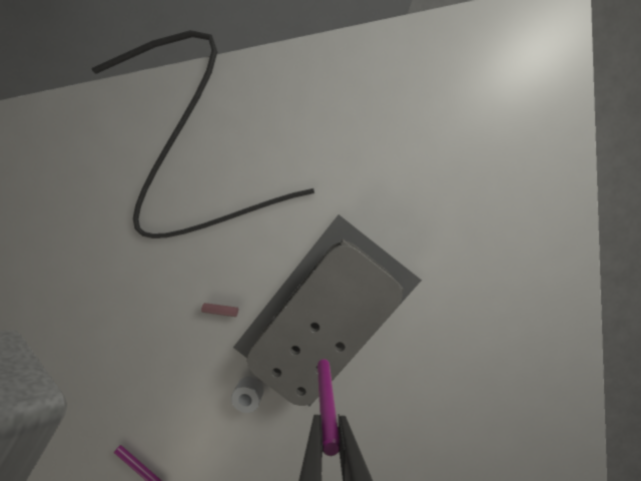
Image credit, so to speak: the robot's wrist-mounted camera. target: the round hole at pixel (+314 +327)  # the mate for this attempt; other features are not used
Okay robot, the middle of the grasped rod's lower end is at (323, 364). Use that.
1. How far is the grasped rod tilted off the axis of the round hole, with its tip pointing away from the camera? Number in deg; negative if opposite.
2
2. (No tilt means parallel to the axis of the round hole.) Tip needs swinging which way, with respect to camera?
Toward the camera.
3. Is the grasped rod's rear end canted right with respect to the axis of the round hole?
Yes
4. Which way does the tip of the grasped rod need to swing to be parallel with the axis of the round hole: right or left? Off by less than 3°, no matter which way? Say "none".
Right
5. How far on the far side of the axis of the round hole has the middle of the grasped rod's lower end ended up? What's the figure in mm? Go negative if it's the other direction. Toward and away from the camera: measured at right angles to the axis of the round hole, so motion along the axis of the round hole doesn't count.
3.7
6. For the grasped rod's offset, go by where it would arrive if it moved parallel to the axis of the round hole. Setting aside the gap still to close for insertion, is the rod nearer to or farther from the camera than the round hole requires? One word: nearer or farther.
farther
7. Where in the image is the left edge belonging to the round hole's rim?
(309, 326)
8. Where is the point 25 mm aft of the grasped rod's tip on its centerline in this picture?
(325, 389)
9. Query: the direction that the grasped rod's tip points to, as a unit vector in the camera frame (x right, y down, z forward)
[-0.02, -0.09, 1.00]
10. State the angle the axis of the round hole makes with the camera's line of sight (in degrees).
26
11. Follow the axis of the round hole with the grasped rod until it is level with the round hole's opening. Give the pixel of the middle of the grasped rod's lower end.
(325, 333)
